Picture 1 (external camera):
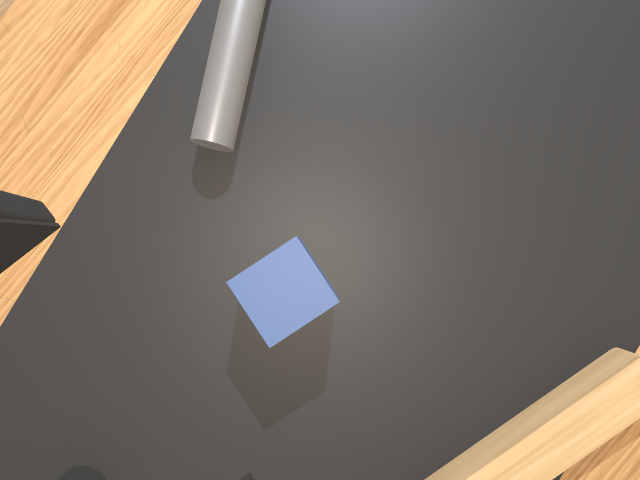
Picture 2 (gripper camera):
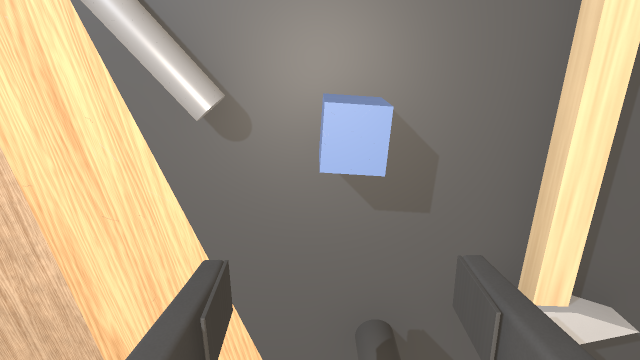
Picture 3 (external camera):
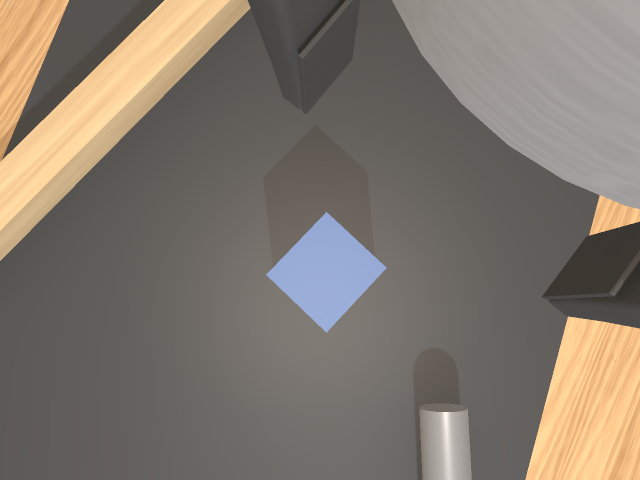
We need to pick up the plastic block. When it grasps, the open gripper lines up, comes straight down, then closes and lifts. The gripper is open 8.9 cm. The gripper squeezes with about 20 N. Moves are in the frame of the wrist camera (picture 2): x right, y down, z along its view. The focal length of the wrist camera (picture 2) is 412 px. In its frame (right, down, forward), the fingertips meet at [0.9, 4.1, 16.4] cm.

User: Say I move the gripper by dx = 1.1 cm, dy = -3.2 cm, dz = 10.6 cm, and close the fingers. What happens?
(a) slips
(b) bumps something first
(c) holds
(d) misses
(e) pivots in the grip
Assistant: d
